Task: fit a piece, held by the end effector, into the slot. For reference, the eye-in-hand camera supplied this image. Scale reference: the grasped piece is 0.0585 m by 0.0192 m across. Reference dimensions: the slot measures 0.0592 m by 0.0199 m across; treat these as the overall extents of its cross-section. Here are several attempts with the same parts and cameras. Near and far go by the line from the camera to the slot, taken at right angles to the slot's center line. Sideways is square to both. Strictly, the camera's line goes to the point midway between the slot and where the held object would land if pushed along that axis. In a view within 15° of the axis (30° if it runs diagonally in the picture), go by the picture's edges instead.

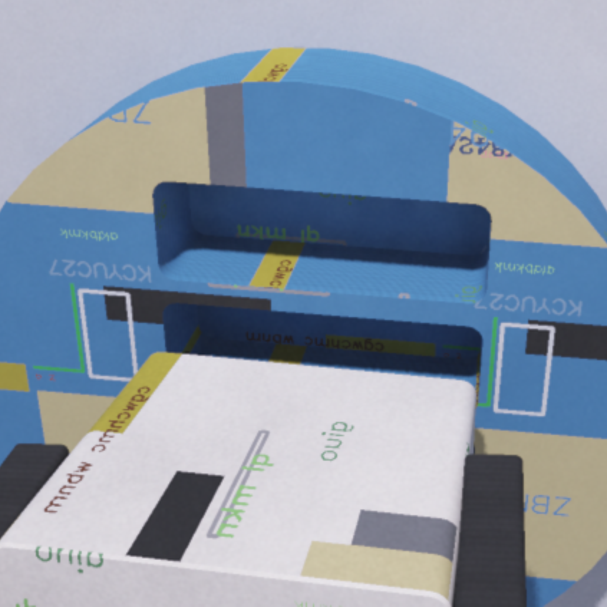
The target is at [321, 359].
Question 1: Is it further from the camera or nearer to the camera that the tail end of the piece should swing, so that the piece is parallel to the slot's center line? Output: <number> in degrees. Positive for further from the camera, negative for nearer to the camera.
5
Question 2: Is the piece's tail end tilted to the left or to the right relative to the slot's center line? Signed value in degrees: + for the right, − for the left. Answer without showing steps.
-4
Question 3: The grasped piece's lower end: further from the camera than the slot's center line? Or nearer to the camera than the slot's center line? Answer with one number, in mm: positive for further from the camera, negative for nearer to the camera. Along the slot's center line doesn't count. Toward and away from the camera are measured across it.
3.9
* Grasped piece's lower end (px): [309, 412]

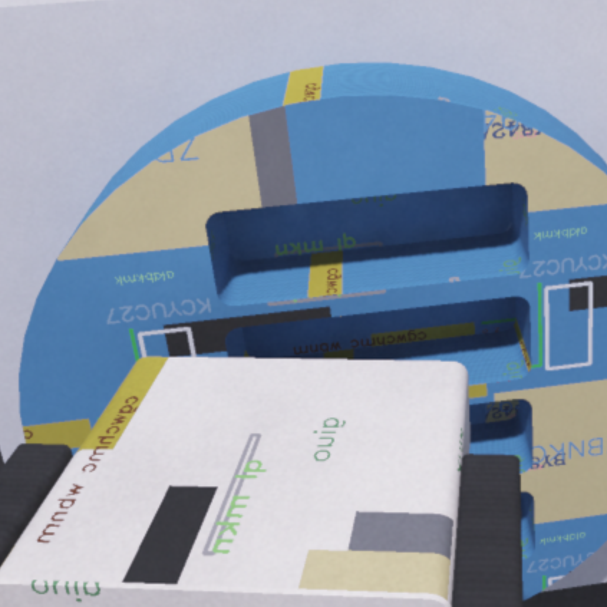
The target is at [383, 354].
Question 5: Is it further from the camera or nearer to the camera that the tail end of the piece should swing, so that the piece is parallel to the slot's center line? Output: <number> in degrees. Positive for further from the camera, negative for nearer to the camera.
-1
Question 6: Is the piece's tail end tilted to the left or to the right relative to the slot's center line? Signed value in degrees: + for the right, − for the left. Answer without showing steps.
-10
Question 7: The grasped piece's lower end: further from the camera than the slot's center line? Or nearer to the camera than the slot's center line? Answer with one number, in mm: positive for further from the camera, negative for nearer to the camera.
-2.0
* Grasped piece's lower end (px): [303, 402]

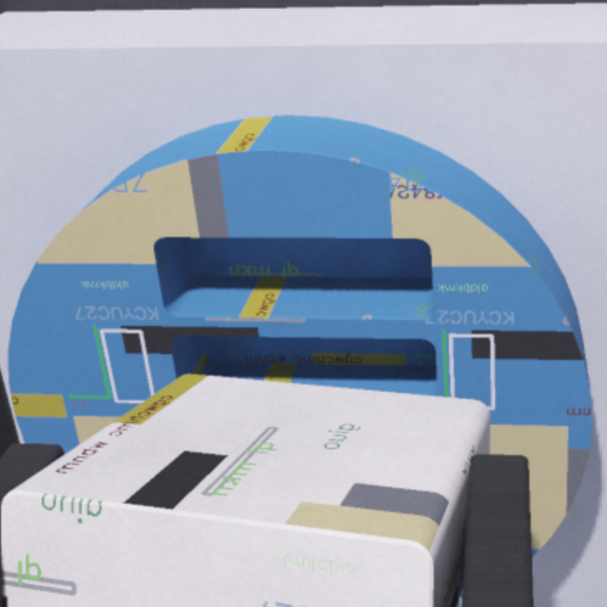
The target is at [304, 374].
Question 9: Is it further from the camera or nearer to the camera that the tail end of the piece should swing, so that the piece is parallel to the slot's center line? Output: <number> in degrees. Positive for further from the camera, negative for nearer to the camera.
15
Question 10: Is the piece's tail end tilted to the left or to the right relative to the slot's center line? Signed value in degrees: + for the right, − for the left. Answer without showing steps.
-13
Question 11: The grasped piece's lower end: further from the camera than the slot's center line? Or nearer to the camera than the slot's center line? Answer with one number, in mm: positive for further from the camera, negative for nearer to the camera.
-17.1
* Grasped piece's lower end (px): [326, 439]

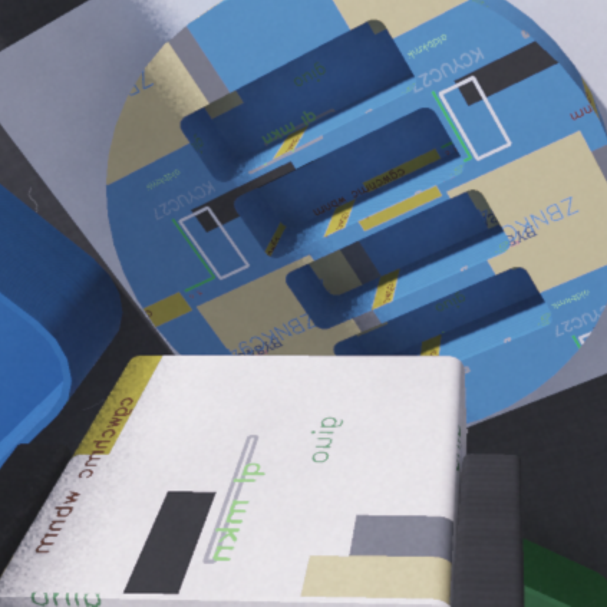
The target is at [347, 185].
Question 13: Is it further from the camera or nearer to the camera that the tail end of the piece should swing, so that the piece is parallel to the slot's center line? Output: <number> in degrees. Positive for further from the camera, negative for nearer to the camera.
-2
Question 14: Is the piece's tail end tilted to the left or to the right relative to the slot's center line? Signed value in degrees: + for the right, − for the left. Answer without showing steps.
2
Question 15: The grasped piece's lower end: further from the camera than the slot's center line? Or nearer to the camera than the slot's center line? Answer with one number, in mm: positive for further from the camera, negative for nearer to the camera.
5.4
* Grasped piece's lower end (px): [299, 398]

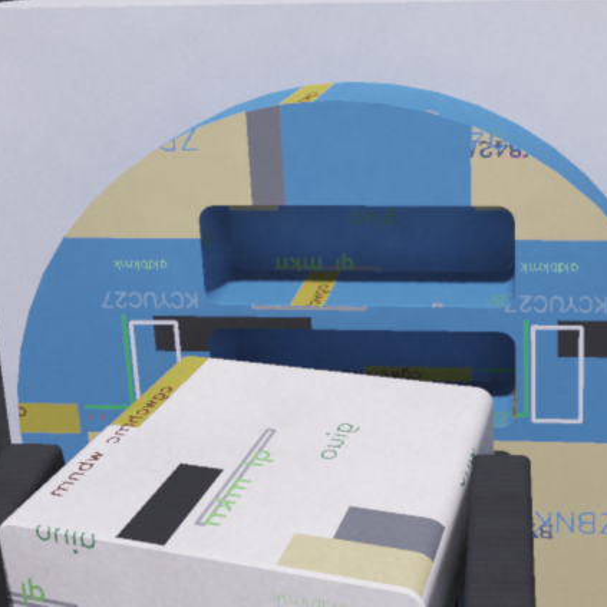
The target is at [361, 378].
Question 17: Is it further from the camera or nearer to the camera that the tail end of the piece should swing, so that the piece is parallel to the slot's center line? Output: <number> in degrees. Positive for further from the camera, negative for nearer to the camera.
-4
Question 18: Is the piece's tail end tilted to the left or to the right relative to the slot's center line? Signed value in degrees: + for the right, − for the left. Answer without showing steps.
-9
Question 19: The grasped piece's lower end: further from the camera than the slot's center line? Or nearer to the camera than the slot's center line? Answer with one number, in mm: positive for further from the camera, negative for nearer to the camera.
1.3
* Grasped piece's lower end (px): [330, 420]
